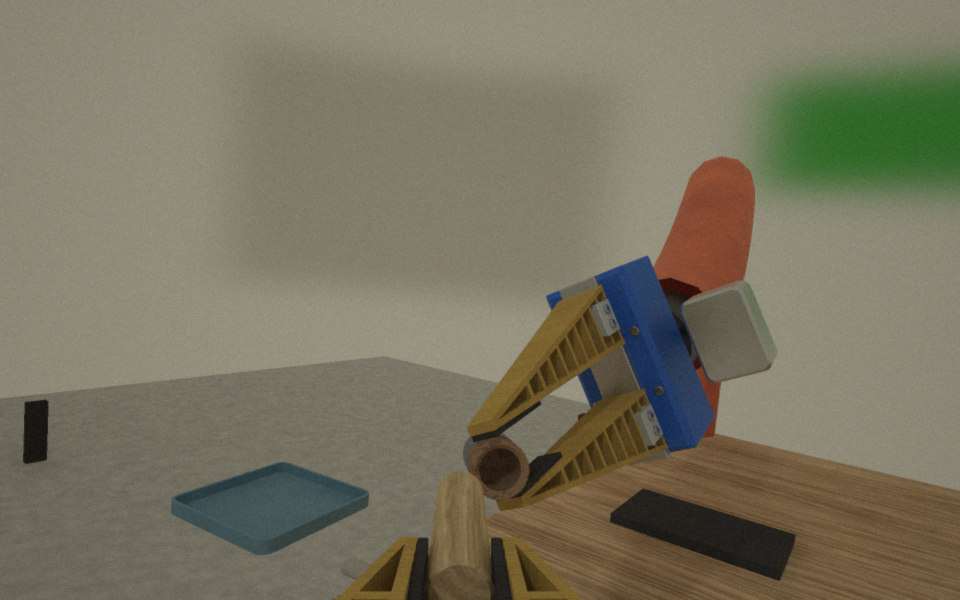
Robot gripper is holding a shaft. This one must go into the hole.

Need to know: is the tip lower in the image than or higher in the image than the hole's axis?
lower
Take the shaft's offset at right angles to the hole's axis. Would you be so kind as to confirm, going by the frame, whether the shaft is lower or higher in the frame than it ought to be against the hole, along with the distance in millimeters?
Lower, 1.3 mm
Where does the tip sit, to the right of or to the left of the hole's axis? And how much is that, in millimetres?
left, 16.5 mm
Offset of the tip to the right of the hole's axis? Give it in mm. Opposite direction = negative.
-16.5
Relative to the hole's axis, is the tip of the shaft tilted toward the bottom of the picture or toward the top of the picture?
up
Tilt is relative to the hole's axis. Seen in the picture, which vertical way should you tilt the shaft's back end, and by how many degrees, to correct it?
Up, 5°
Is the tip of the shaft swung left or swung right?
It's swung right.
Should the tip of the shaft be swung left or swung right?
It should be swung left.
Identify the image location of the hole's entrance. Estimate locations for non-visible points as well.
(500, 470)
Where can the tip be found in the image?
(460, 493)
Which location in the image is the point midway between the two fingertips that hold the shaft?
(459, 563)
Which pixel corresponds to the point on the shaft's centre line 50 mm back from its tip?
(459, 566)
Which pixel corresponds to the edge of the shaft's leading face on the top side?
(460, 473)
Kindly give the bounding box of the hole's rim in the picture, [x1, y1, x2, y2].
[479, 448, 521, 492]
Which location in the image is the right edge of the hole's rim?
(521, 470)
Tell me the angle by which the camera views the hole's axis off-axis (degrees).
14°
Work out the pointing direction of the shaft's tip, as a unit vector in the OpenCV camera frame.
[-0.02, -0.01, 1.00]
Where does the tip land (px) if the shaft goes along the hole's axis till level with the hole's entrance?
(454, 475)
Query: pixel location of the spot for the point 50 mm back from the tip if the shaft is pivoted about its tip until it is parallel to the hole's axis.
(478, 547)
